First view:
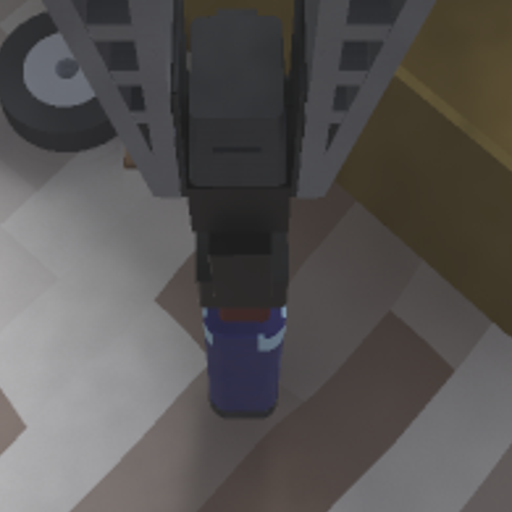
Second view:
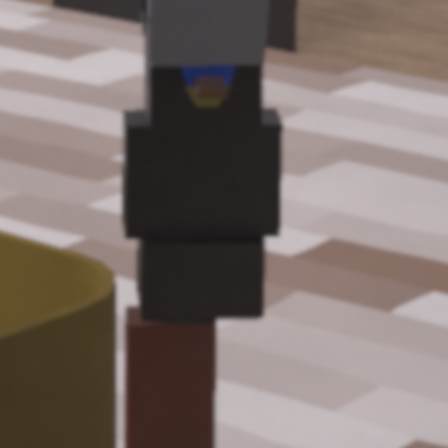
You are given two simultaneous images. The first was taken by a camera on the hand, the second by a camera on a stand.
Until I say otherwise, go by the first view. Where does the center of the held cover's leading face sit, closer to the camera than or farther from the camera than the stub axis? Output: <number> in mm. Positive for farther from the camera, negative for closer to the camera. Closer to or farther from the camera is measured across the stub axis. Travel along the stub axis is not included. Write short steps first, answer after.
The first view: leading end at (242, 254), stub at (245, 233)
The second view: leading end at (199, 304), stub at (170, 314)
Let g be the gap along the axis, d the offset away from the first view's camera, and s the offset to the right in the first view
s ≈ -0.4 mm
In the first view it looks -3.5 mm out along the axis: 0.39 g + 0.92 d = -3.5
In the second view it looks 1.6 mm out along the axis: 0.94 g - 0.02 d + 0.34 s = 1.6
Solving: g = 1.8 mm, d = -4.5 mm
Answer: -4.5
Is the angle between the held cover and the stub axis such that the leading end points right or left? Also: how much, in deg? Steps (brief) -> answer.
Leading end at (242, 254)
50 mm back along its center line: (238, 115)
If it were straight, that would be at (244, 113)
The difference has a component of 6.0 px left
At about 7.58 px/mm, that's 6.0 / 7.58 = 0.8 mm
Its back end leans asin(0.8 / 50) = 1° that way, so its leading end points right
Answer: Right, 1°
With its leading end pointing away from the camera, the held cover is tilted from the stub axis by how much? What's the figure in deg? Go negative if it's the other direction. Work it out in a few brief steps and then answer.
If it were straight, the held cover would be seen about 22° from end-on
It's seen about 21° from end-on
Its back end leans 22 - 21 = 1° closer to the camera, so its leading end points farther from the camera
Answer: 1
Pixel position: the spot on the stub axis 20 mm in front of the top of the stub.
(246, 184)
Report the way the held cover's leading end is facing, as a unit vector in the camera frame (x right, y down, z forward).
[0.02, 0.46, 0.89]
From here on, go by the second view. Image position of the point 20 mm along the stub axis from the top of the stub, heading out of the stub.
(171, 192)
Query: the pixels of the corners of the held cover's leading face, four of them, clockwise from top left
(135, 289), (255, 287), (265, 319), (141, 322)
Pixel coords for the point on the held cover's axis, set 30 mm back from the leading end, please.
(202, 120)
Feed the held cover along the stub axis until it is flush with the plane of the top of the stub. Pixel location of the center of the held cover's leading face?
(199, 314)
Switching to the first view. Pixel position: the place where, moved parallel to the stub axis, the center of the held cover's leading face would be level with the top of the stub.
(242, 258)
